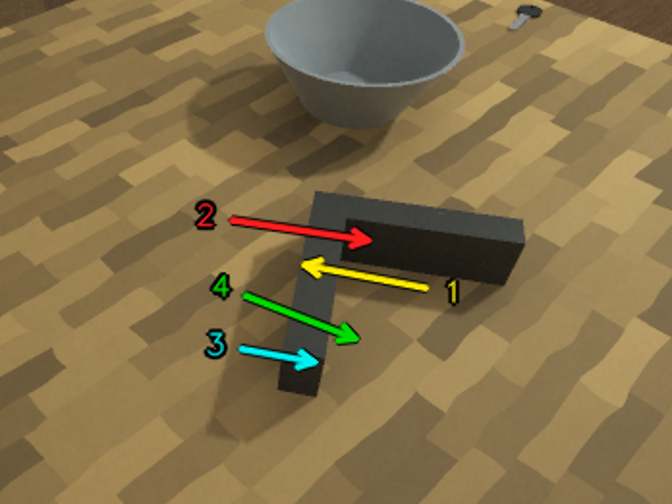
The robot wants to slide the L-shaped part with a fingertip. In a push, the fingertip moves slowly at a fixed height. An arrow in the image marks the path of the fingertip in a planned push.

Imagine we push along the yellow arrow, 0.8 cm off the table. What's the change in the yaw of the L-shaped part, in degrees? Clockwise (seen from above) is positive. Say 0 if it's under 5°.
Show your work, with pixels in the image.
The push goes from [425, 288] to [304, 265].
In the image, it goes mostly left.
The center of mass is at [366, 265]. Projected to the push's height, it's at [364, 275].
The push's line passes through the center of mass.
Pushing left, through the center of mass, slides it with almost no turn.
Answer: 0
